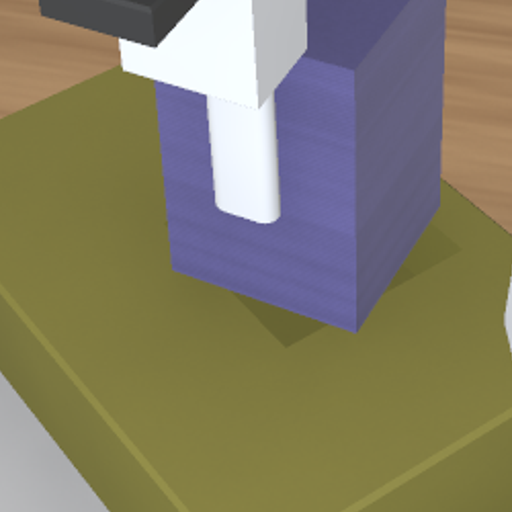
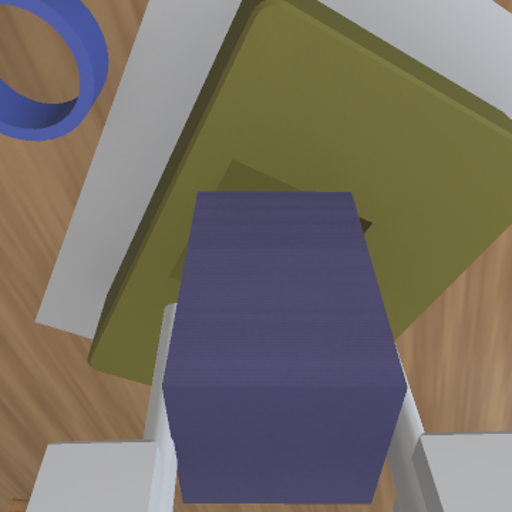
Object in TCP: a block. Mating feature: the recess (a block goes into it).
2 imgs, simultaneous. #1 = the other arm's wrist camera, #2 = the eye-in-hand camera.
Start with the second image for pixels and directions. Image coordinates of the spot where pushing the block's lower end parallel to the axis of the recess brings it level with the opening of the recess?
(272, 250)

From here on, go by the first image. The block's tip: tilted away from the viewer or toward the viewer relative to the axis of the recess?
toward

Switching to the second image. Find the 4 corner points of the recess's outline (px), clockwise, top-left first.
(232, 159), (372, 223), (293, 321), (168, 276)

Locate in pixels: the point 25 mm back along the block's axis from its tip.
(275, 330)

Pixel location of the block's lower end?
(272, 252)

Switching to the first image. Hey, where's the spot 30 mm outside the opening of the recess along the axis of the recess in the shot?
(304, 97)

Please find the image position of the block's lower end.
(307, 237)

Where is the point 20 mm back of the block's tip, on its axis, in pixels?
(305, 144)

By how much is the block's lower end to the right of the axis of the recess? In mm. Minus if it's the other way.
-0.4

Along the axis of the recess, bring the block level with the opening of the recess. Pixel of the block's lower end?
(308, 241)

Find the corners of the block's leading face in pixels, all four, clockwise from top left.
(265, 153), (439, 206), (356, 333), (172, 270)

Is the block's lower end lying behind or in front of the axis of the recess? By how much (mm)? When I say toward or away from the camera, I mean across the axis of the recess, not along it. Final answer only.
1.2 mm in front

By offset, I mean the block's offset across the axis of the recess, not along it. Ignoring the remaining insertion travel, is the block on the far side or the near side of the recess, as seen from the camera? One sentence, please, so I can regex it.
It is on the near side.

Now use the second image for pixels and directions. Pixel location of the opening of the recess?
(267, 250)

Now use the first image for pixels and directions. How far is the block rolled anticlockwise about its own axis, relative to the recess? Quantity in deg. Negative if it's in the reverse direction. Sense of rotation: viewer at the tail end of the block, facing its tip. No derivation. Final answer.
27

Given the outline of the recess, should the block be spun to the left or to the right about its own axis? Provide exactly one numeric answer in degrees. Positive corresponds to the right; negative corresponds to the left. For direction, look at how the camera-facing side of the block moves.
-27

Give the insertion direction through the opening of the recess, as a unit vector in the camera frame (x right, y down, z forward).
[0.08, 0.79, 0.61]

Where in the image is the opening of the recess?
(310, 236)
